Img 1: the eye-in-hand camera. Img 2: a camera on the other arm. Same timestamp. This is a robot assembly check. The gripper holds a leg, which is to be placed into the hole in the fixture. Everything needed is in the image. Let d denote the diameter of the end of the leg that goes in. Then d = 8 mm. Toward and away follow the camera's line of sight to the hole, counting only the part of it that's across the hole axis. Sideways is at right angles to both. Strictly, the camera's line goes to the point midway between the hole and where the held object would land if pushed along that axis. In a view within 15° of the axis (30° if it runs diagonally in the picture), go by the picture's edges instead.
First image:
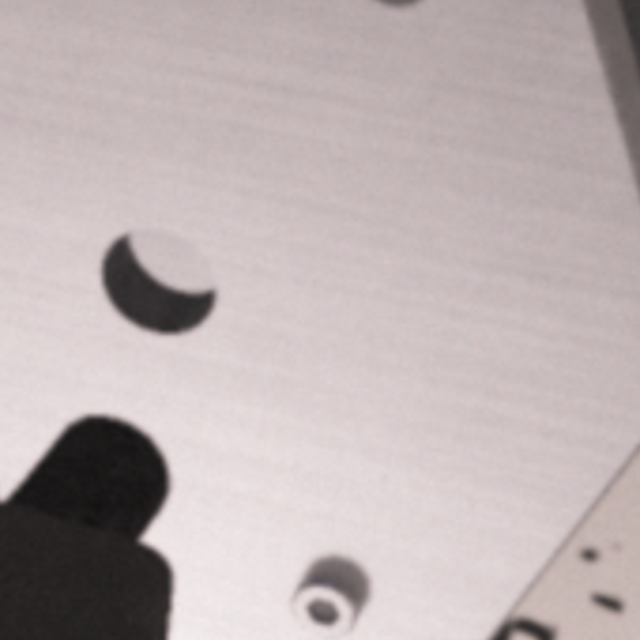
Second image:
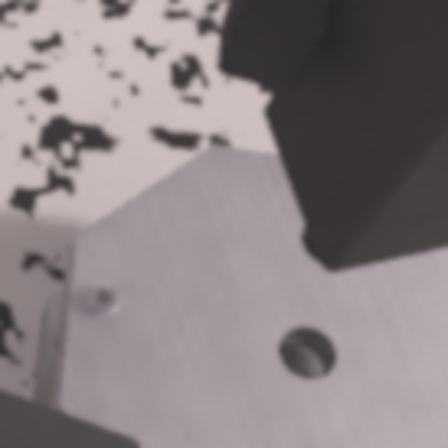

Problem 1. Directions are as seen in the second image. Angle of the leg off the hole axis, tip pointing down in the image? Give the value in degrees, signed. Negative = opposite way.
-4
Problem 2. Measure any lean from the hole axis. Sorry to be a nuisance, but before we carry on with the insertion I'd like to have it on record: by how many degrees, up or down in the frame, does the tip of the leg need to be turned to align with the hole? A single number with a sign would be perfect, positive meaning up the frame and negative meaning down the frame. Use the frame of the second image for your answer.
-4°
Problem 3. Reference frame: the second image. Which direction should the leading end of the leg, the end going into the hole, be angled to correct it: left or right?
left
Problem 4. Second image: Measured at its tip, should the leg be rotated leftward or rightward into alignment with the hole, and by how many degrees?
Leftward, 2°
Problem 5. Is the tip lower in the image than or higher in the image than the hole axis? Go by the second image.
higher
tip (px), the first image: (113, 468)
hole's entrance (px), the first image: (158, 282)
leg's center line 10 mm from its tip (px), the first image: (50, 549)
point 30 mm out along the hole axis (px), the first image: (10, 510)
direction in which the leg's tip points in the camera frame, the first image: [0.47, -0.37, 0.80]
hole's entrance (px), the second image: (307, 353)
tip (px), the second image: (329, 240)
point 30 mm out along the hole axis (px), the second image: (375, 267)
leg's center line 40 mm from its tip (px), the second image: (427, 108)
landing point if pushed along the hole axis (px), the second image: (270, 322)
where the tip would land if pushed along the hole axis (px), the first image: (242, 254)
